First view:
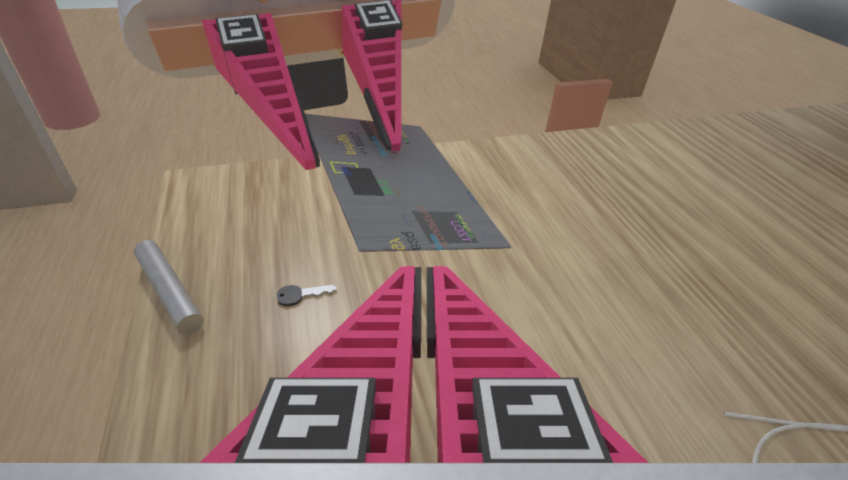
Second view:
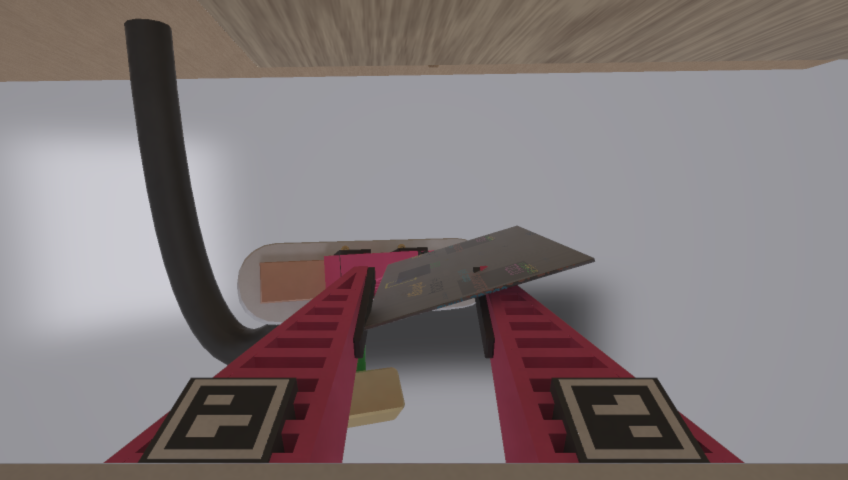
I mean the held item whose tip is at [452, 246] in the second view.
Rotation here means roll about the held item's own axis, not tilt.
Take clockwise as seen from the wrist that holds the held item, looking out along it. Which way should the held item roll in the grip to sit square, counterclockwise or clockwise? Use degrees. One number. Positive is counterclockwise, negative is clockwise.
-17.0
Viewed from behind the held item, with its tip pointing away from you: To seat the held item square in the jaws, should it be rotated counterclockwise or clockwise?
clockwise
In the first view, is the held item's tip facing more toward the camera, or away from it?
toward
